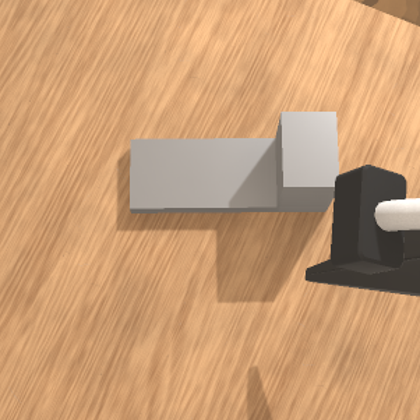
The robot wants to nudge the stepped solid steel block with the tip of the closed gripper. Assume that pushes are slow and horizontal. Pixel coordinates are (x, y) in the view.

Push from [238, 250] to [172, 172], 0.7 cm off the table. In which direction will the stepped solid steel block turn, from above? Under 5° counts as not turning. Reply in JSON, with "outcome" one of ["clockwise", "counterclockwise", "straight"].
{"outcome": "clockwise"}
